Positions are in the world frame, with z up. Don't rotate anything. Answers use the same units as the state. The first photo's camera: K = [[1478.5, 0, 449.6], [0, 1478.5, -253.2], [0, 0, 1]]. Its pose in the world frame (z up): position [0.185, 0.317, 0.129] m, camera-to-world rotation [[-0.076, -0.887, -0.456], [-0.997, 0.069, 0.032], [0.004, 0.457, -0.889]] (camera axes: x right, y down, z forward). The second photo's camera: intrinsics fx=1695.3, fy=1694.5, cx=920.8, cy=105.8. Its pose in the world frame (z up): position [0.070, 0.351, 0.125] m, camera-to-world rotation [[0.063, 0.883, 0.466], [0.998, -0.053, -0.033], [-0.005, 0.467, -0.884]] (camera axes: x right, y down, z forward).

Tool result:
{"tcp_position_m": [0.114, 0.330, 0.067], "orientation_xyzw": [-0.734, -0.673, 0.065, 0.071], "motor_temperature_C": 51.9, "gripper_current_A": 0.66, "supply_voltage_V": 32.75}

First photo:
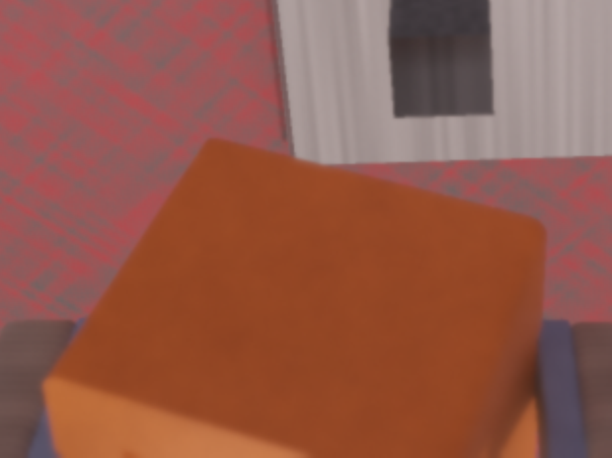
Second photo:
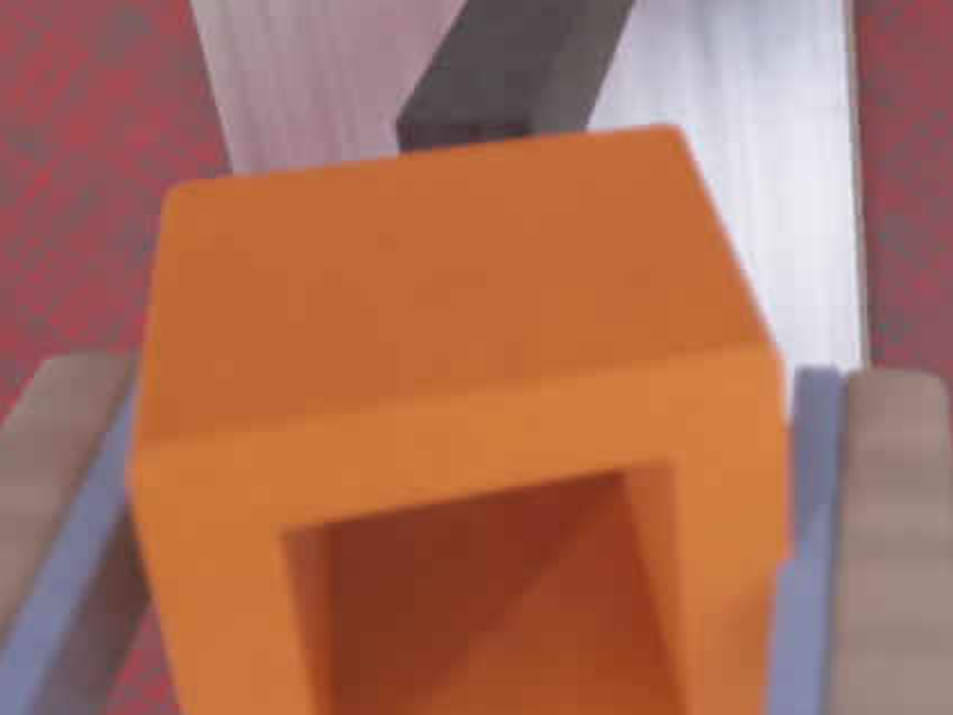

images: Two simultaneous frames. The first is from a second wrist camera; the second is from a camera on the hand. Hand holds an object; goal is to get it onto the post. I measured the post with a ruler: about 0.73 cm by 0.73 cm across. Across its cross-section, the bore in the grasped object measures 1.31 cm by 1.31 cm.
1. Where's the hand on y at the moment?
0.330
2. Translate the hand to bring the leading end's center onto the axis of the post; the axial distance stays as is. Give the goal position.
[0.116, 0.326, 0.067]
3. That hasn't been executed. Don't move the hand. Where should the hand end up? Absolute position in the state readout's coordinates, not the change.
[0.114, 0.330, 0.067]
